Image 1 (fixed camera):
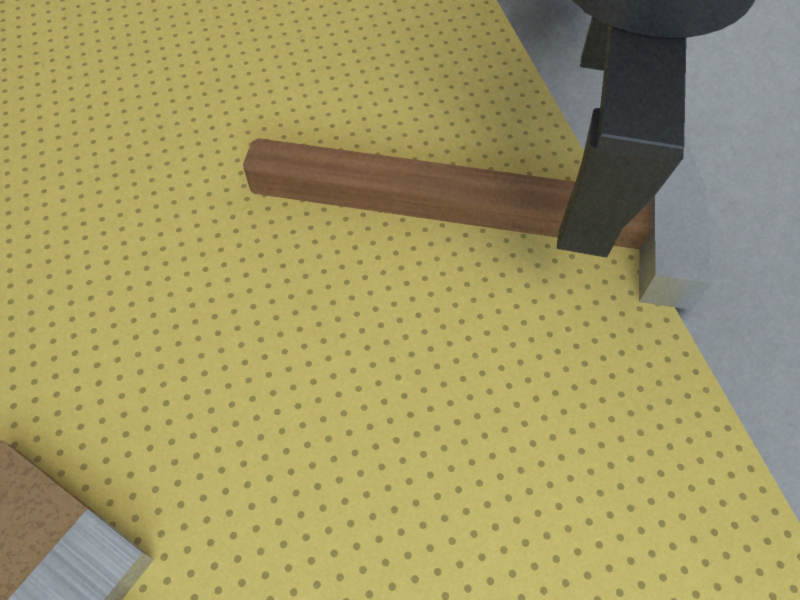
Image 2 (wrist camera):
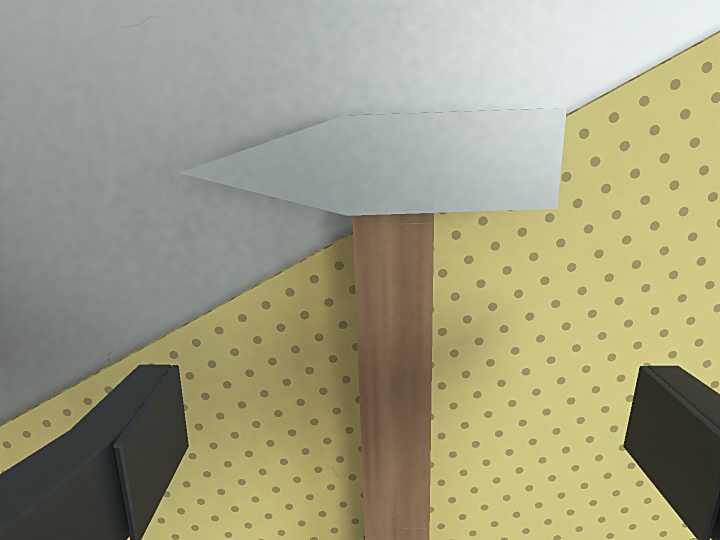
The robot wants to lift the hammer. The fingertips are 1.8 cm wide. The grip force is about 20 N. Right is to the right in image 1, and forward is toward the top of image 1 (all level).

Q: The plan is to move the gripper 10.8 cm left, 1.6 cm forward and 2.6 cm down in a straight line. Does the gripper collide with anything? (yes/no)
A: no
